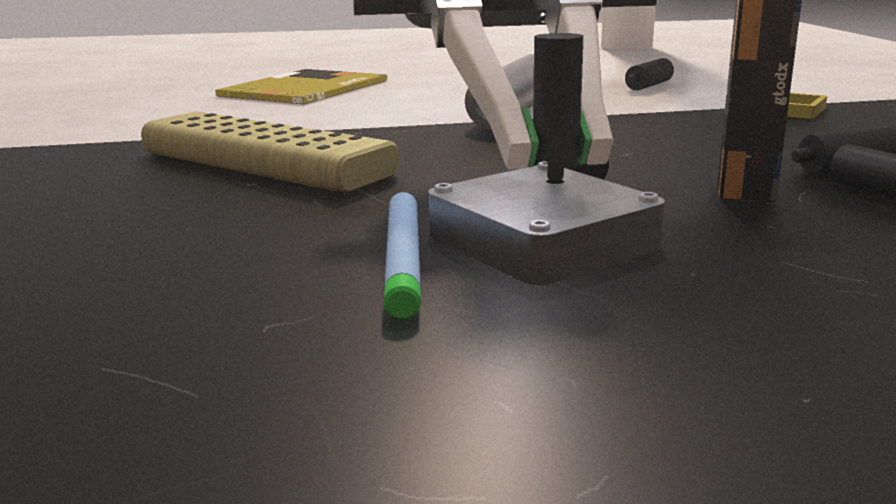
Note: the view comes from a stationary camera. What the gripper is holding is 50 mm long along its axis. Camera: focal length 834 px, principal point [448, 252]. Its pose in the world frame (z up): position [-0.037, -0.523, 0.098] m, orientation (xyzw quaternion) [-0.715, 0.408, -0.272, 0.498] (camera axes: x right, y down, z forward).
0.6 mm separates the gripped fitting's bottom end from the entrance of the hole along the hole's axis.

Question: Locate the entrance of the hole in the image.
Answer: [555, 181]
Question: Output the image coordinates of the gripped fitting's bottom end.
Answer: [555, 179]
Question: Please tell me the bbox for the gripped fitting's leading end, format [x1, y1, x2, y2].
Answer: [548, 178, 561, 181]
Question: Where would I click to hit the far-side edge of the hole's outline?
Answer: [555, 178]
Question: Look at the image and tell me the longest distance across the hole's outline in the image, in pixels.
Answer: 19
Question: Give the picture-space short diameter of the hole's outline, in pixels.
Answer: 5
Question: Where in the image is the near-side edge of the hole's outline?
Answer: [555, 184]
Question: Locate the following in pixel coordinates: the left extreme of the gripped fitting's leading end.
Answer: [548, 179]
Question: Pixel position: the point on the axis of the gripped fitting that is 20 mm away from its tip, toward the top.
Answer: [556, 123]
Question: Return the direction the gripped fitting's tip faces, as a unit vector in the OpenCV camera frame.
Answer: [0.02, 0.93, 0.36]
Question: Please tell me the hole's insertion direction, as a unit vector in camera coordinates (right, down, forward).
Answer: [0.02, 0.93, 0.36]
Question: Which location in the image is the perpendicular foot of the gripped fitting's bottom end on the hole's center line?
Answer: [555, 180]
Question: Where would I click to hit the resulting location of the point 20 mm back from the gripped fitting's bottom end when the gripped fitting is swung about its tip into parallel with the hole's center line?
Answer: [556, 123]
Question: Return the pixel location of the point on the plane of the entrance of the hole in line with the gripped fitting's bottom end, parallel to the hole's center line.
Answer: [555, 181]
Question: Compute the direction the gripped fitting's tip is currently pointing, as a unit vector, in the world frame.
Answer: [0.00, 0.00, -1.00]
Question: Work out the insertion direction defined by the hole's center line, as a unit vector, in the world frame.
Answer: [0.00, 0.00, -1.00]
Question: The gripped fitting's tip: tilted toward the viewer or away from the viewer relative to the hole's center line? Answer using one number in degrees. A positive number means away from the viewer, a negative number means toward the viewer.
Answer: 0
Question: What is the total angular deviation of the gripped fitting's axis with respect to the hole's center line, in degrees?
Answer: 0
